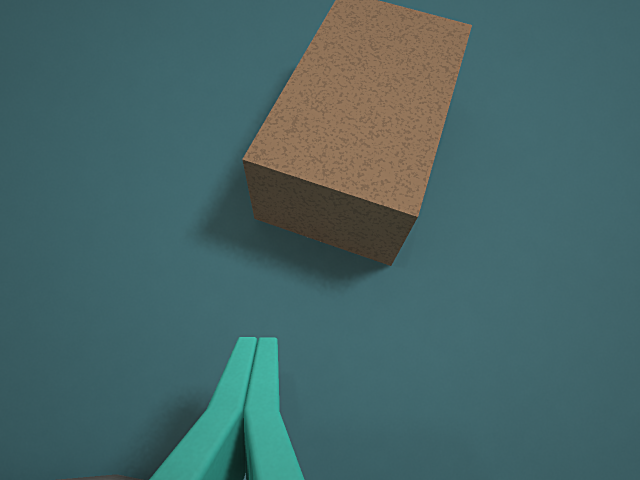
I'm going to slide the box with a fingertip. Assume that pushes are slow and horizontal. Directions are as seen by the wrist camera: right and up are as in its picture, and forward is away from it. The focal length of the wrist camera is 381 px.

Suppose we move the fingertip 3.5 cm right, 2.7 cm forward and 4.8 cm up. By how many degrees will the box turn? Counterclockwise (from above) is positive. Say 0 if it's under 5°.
9
